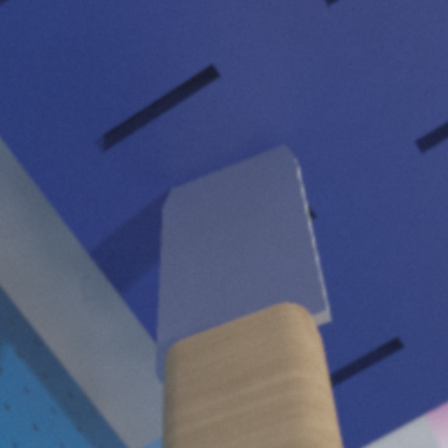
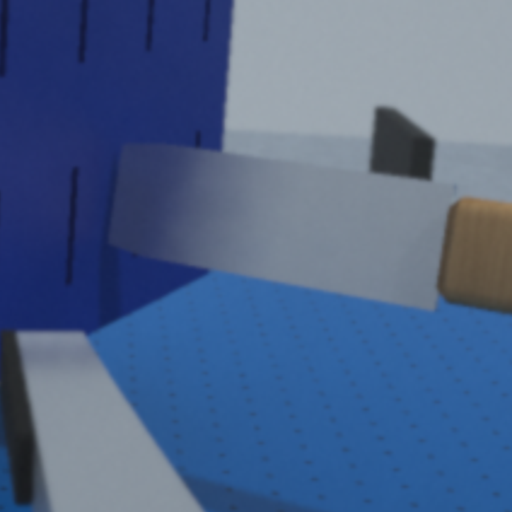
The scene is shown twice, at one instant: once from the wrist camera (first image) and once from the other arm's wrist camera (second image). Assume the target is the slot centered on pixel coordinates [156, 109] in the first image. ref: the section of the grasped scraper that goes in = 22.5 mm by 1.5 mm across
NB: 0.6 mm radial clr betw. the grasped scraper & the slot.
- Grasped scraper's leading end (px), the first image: [228, 168]
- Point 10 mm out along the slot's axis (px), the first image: [154, 128]
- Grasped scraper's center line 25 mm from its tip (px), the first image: [232, 226]
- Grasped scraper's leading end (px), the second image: [115, 194]
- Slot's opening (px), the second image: [71, 227]
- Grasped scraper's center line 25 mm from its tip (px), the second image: [234, 213]
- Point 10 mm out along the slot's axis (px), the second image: [118, 235]
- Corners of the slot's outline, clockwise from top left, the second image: [72, 168], [78, 166], [71, 284], [65, 287]
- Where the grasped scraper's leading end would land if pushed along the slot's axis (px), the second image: [107, 192]
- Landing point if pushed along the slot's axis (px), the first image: [228, 165]

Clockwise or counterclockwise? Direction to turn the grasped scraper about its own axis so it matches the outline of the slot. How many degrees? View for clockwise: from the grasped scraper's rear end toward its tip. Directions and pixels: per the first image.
11 degrees counterclockwise

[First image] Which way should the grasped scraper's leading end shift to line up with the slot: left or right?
Left

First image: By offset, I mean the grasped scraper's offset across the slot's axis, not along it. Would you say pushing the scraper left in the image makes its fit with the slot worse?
No

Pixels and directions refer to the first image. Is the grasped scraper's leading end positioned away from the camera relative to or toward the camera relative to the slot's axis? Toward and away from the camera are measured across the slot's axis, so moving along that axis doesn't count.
Away

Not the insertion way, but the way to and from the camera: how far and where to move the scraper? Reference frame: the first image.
9.8 mm closer to the camera

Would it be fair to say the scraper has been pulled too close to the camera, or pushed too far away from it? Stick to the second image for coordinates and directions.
pushed

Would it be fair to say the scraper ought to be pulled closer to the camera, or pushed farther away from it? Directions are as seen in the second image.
pulled
